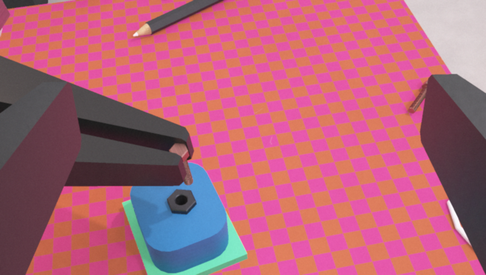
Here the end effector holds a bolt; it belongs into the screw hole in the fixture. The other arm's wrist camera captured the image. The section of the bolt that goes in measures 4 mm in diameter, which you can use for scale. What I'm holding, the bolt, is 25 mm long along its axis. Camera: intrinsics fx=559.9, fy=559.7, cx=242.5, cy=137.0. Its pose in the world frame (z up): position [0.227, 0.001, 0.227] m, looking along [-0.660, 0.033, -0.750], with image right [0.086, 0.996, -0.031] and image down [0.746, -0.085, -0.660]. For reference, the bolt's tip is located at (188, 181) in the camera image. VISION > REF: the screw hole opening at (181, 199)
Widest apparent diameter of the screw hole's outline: 12 px
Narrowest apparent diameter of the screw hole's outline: 10 px
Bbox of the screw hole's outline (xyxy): [175, 194, 187, 204]
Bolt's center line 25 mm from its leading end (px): (178, 150)
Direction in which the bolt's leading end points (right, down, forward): [0.07, 0.53, 0.84]
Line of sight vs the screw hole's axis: 36°
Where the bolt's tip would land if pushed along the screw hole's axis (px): (192, 204)
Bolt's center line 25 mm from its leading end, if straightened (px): (181, 141)
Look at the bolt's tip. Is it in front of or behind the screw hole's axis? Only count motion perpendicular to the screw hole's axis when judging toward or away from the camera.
In front
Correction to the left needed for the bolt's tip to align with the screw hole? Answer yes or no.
Yes
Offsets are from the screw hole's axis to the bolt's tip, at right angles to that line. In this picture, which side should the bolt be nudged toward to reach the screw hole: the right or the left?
It should be nudged toward the left.
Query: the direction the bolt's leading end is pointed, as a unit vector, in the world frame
[-0.15, 0.05, -0.99]
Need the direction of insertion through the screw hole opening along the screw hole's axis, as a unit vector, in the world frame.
[0.00, 0.00, -1.00]
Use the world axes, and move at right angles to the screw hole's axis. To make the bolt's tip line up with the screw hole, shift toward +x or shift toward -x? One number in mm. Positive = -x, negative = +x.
+3
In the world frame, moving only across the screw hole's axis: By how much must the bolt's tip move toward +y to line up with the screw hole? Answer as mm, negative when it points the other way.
-5
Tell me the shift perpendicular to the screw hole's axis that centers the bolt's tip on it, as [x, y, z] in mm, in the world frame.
[-3.2, -4.9, 0.0]
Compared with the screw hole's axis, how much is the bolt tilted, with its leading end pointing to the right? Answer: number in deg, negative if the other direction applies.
+4
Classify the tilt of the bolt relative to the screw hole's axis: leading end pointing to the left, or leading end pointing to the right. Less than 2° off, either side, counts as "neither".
Right
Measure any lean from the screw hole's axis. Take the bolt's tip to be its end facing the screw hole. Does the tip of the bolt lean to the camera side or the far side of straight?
It leans to the far side, by 8°.
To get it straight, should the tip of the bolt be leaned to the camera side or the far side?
Lean it 8° to the camera side.
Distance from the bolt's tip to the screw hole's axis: 6 mm
